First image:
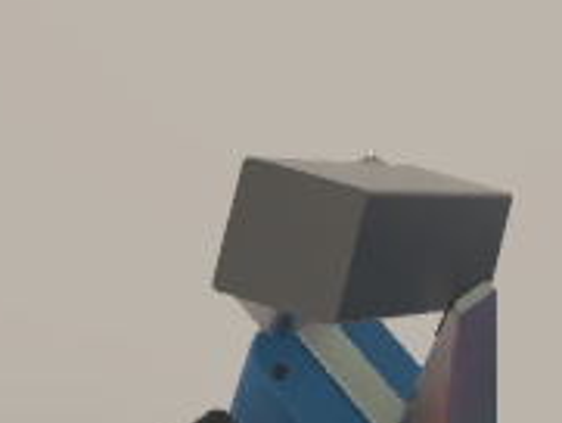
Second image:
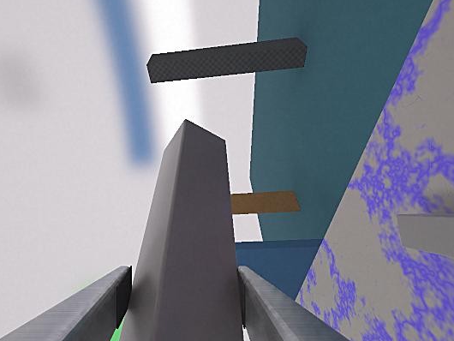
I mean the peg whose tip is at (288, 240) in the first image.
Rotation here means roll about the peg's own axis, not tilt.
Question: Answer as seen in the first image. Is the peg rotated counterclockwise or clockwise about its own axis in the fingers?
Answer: counterclockwise
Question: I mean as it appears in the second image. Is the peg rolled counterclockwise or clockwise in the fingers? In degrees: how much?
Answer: clockwise, 31°
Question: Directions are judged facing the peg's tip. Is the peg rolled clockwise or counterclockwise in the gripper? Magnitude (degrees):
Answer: counterclockwise, 31°
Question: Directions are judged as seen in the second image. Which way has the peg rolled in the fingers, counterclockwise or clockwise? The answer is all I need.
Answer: clockwise
